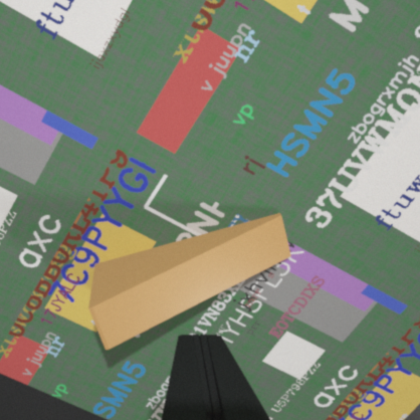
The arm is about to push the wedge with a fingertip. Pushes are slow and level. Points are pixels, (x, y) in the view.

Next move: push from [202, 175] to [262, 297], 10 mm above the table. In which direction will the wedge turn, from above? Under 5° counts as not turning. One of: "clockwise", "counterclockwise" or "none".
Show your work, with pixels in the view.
In the view, it goes mostly down.
The center of mass is at [166, 279].
The push's line passes right of the center of mass.
Pushing down, right of the center of mass, turns it clockwise.
Answer: clockwise
